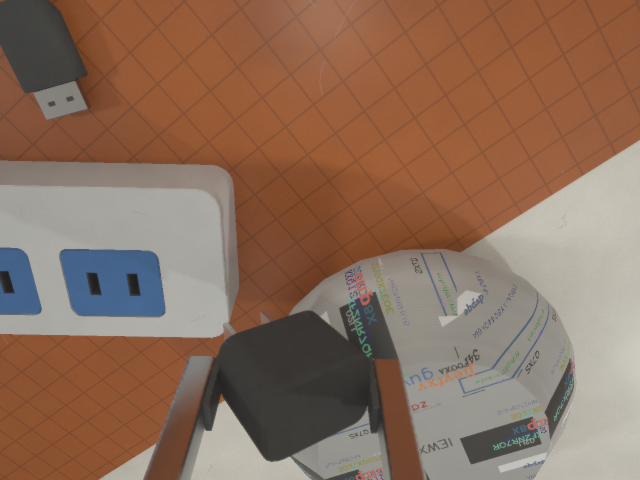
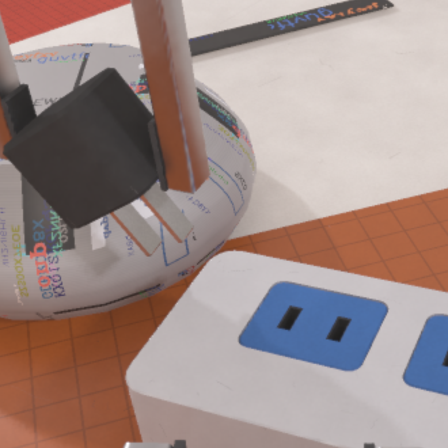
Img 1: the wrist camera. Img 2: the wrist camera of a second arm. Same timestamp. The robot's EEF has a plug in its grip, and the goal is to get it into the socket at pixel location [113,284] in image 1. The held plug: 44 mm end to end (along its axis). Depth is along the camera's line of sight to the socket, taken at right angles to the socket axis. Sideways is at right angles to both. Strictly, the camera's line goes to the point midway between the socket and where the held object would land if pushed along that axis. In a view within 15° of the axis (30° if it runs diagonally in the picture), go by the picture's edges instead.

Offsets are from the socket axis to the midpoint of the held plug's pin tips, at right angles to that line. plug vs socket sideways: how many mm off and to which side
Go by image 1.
42 mm, right
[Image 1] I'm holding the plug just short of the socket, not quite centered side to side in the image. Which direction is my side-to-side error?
Rightward.
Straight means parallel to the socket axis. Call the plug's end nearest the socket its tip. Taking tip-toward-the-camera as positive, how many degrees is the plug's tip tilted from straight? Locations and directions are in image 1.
-18.3 degrees
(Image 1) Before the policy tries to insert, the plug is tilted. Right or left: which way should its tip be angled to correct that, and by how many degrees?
Right, 28.2 degrees
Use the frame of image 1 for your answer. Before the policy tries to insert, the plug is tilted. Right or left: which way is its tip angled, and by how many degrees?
Left, 28.2 degrees
